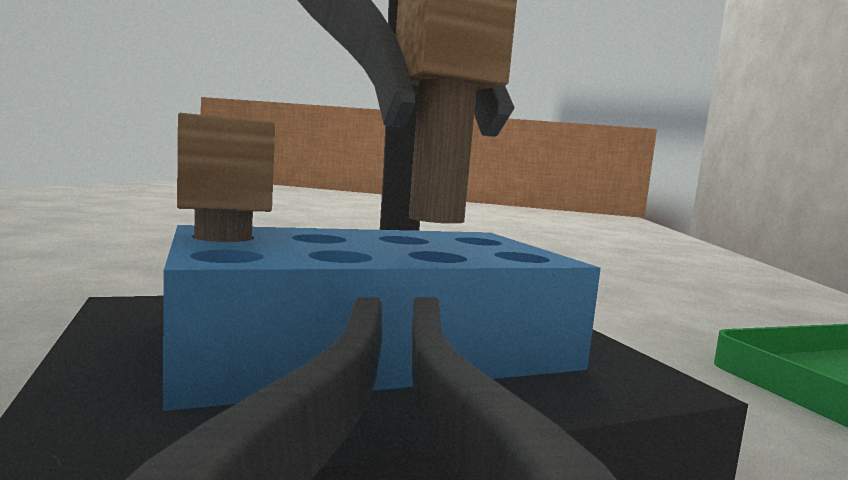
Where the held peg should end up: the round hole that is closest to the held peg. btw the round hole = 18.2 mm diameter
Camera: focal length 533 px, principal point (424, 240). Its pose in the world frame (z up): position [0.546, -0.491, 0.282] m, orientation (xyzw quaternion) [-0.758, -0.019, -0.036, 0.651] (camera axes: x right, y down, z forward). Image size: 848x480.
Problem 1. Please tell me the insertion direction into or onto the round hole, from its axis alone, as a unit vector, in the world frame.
[0.00, 0.00, -1.00]

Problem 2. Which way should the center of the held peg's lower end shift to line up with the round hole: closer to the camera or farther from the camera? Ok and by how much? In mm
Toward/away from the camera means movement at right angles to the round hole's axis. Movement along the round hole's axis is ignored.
1.6 mm closer

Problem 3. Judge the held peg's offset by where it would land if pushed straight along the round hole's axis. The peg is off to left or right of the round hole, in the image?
Left

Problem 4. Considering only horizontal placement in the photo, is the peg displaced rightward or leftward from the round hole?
It's displaced leftward.

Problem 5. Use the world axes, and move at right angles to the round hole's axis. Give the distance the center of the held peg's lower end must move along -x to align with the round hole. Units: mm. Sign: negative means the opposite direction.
-1.2

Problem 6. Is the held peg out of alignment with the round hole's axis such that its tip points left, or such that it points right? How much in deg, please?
0°

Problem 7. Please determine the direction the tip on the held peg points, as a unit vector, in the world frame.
[0.00, 0.00, -1.00]

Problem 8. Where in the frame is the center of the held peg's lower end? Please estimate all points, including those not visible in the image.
(436, 219)

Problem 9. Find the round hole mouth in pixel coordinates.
(437, 256)

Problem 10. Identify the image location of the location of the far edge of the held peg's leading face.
(436, 216)

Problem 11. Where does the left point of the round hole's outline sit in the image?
(408, 254)

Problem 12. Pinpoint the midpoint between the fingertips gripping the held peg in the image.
(451, 120)

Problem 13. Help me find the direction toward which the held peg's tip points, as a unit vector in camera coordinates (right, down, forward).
[-0.08, 0.99, 0.15]

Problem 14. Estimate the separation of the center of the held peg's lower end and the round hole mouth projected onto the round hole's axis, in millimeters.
11.2

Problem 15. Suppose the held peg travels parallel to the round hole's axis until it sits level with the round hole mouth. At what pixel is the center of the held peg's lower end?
(433, 255)
